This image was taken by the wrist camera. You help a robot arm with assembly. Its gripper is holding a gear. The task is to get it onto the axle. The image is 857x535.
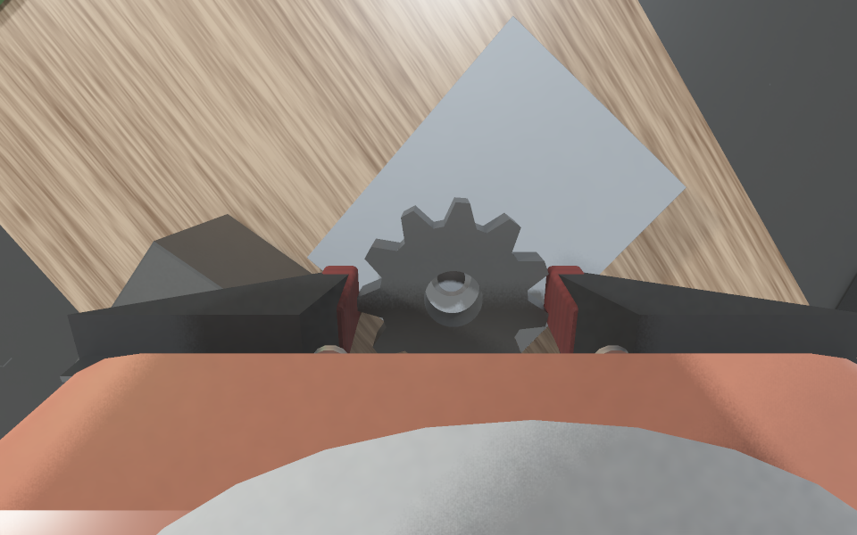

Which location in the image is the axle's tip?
(451, 278)

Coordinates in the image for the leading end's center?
(452, 287)

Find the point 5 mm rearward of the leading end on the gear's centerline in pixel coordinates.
(452, 293)

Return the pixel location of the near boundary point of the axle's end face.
(449, 265)

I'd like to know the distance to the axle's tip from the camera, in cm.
12.5 cm

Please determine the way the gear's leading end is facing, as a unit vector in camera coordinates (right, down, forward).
[0.02, -0.24, 0.97]

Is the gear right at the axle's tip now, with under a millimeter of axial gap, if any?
No

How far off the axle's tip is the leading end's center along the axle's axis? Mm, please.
4 mm

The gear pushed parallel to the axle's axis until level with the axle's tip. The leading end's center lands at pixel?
(451, 282)

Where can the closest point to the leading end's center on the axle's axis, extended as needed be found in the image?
(451, 282)

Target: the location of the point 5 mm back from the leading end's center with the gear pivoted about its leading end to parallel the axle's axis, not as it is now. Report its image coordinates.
(453, 293)

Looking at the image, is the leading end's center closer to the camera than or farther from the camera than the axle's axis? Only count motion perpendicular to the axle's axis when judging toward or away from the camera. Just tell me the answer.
Farther
